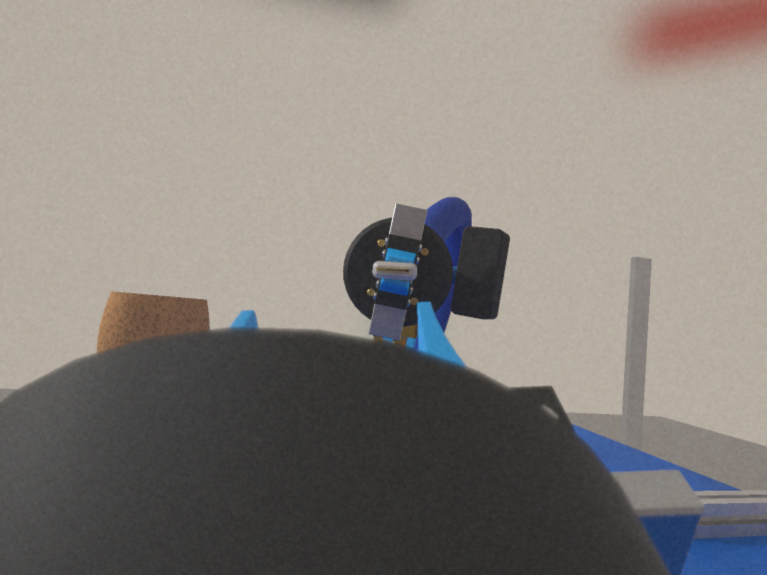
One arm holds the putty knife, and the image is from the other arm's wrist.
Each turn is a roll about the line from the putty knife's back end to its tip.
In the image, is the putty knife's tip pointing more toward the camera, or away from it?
toward
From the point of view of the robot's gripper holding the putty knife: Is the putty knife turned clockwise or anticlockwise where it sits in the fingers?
clockwise
